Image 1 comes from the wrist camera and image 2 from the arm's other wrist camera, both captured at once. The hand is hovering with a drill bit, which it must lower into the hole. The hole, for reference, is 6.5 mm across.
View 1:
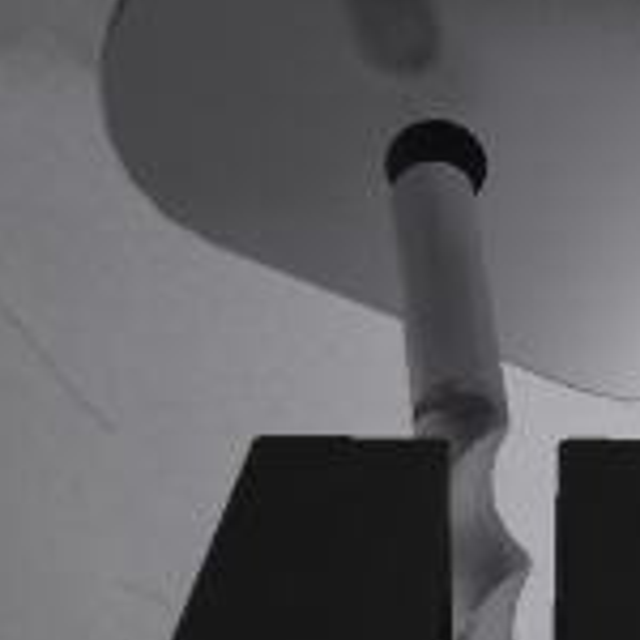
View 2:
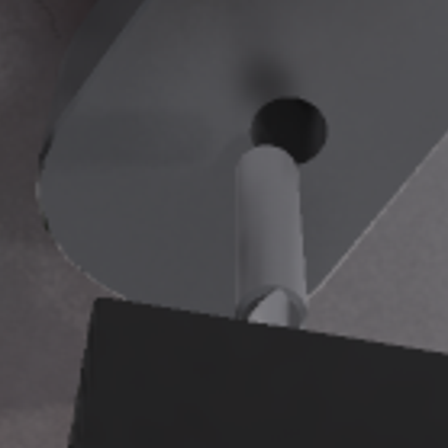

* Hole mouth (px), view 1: [436, 166]
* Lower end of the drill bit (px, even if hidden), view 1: [431, 195]
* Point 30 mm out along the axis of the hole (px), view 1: [421, 407]
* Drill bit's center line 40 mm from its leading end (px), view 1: [480, 568]
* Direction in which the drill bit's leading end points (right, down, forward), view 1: [-0.09, -0.49, 0.87]
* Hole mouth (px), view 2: [288, 131]
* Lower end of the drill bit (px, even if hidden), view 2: [266, 172]
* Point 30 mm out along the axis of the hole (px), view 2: [291, 315]
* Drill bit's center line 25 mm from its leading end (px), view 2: [271, 309]
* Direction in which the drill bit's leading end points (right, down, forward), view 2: [-0.02, -0.41, 0.91]
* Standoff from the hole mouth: 8.2 mm
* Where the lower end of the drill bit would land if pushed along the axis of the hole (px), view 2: [266, 128]
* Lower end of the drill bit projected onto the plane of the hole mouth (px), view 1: [435, 138]
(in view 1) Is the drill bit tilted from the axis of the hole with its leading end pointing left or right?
Left
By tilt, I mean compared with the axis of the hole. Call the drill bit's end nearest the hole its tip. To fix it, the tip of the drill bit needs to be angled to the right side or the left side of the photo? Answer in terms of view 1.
It needs to be angled to the right side.
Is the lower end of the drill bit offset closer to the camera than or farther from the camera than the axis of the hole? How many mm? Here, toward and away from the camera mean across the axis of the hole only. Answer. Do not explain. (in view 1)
Closer, 1.9 mm
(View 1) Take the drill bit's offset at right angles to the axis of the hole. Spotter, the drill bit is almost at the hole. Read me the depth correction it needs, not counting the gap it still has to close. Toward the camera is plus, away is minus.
-1.9 mm
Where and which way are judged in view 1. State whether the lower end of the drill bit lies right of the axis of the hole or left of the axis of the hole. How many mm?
Left, 0.1 mm
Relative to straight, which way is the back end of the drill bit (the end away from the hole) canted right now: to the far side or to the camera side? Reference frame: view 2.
Camera side
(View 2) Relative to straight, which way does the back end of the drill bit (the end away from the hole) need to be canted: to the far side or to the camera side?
Far side
